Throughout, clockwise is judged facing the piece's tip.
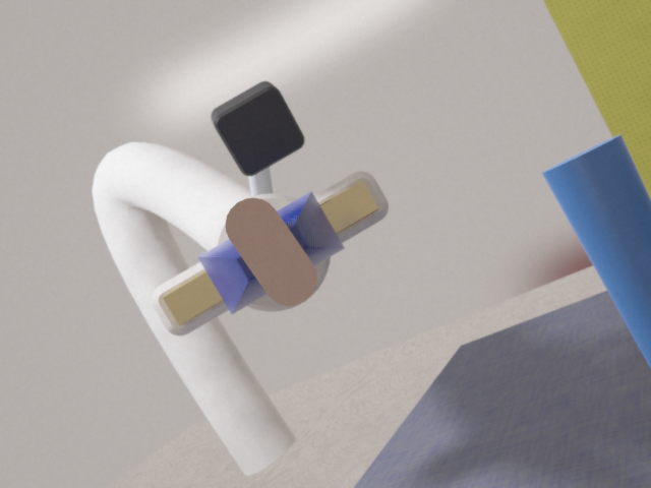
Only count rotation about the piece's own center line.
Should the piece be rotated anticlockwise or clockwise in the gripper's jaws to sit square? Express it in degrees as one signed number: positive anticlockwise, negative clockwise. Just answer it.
-4
